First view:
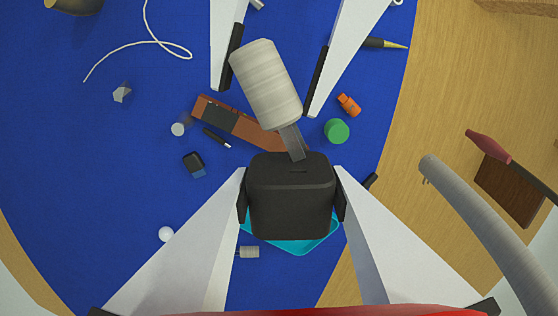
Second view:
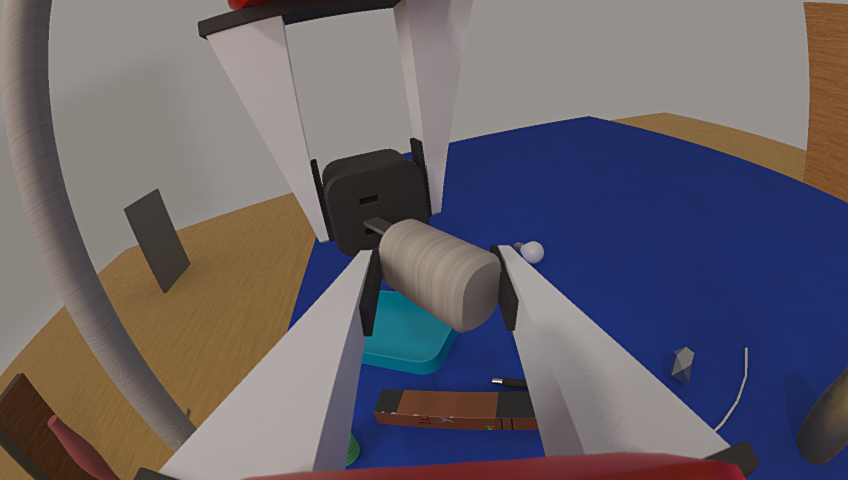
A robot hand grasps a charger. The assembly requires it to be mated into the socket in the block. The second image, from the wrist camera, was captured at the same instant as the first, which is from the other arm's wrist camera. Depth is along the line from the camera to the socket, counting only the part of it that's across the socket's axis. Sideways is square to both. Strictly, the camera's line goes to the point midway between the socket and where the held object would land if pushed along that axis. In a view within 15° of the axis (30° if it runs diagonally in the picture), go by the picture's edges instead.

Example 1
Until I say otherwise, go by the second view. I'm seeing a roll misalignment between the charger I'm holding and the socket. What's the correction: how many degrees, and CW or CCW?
6° CCW

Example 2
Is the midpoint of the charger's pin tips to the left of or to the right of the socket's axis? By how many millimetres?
left, 3.7 mm

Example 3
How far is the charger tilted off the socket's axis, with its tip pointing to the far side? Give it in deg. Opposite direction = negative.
-10

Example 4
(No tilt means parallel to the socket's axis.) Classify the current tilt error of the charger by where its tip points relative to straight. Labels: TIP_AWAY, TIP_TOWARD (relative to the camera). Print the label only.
TIP_TOWARD

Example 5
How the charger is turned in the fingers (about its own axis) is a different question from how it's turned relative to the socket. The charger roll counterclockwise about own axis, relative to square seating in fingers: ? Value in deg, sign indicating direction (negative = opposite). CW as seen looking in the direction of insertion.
-1

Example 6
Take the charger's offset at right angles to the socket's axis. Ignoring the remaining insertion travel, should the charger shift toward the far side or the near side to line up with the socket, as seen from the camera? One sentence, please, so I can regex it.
It should shift toward the near side.

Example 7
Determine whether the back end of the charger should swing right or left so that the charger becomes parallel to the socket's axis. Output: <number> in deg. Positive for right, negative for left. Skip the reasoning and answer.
-22

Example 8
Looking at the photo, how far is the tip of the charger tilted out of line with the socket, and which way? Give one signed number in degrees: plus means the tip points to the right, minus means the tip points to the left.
-22°
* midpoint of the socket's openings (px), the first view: (296, 164)
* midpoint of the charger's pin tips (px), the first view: (300, 154)
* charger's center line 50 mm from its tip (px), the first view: (254, 58)
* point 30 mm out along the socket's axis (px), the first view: (297, 99)
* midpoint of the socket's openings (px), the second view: (372, 215)
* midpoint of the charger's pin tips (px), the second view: (371, 235)
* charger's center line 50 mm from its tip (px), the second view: (467, 288)
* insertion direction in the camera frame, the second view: [-0.30, -0.38, 0.87]
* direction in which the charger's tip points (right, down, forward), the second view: [-0.66, -0.32, 0.68]
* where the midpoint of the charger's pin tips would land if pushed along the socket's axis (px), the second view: (370, 234)
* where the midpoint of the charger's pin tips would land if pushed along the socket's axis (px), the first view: (300, 157)

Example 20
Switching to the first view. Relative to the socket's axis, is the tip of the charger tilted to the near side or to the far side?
near side

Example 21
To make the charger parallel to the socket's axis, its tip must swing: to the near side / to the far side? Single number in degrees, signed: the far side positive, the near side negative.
3

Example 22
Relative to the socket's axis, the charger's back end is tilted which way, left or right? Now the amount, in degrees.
left, 24°

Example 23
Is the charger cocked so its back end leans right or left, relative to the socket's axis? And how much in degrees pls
left, 24°
